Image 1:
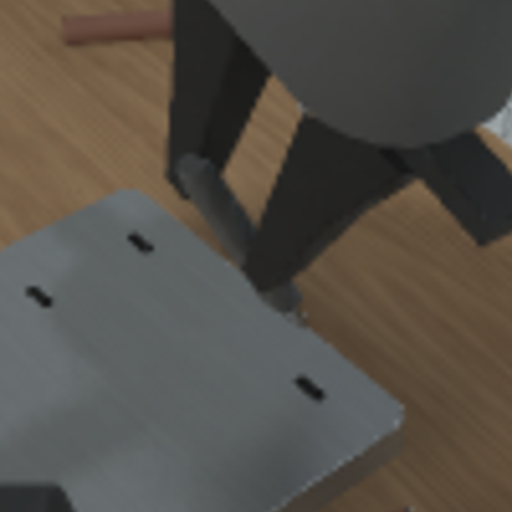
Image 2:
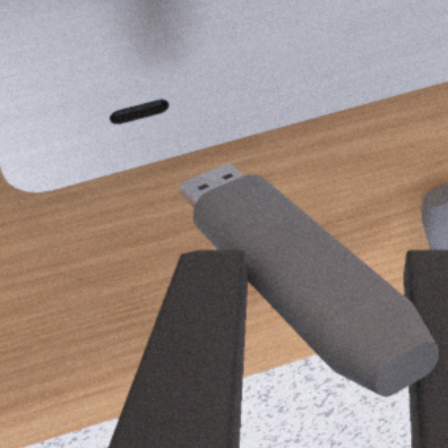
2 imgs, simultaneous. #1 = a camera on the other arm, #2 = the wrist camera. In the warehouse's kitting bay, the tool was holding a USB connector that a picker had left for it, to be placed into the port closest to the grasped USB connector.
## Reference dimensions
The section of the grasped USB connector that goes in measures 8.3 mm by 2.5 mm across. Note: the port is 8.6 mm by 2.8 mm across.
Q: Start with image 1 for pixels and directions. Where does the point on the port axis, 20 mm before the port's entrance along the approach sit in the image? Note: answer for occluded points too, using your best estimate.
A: (301,318)

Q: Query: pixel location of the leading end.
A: (297,321)

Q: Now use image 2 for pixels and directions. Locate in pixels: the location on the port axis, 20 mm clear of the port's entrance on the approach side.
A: (175,213)

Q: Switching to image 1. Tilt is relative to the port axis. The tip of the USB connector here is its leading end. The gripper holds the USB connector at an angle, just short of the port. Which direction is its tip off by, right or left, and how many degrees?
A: Right, 20.3 degrees

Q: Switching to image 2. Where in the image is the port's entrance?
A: (139,111)

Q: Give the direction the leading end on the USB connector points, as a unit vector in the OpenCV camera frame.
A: [-0.53, -0.30, 0.79]

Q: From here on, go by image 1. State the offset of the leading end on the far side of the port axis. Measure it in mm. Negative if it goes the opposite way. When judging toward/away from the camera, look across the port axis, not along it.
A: 6.2

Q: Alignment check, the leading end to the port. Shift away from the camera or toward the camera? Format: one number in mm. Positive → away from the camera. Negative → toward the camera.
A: -6.2

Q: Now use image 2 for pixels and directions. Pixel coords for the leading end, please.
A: (206,179)

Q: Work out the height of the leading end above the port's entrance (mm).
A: 13.5

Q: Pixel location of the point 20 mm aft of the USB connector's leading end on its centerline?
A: (278,247)

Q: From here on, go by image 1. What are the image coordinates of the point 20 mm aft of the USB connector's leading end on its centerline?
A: (253,255)

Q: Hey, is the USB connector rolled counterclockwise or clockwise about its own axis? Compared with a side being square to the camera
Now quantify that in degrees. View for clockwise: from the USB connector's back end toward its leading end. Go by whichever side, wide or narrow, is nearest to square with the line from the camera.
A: Can't tell exactly from this view: somewhere between 3.0° clockwise and 38.0° counterclockwise. A closer look or another angle would help.

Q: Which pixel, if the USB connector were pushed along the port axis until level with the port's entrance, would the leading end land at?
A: (303,367)

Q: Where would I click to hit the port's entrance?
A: (310,388)

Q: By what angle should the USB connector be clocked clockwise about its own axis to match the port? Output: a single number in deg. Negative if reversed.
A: -0.3

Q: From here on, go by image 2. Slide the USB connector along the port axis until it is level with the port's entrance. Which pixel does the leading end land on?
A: (180,115)
